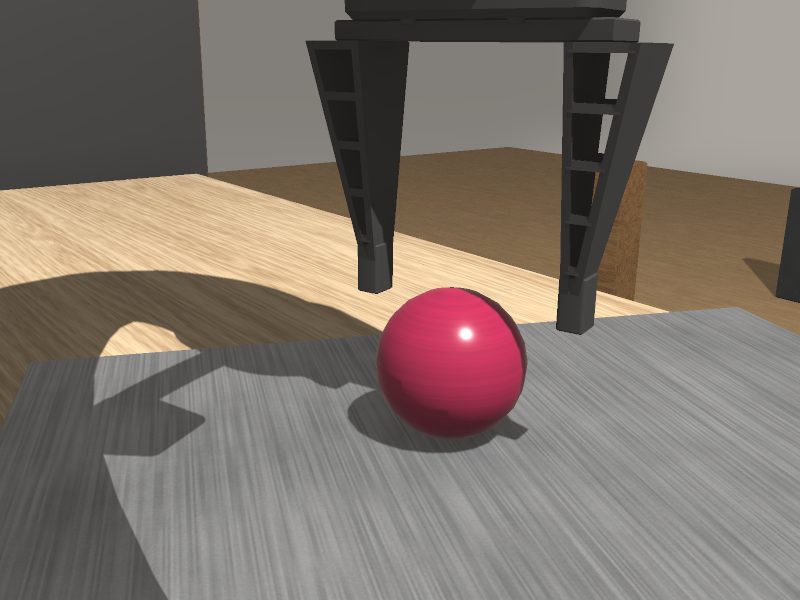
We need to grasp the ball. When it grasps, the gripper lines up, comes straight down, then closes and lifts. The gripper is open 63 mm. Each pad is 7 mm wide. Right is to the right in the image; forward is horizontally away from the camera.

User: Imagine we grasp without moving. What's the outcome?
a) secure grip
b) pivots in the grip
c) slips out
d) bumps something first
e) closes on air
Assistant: c
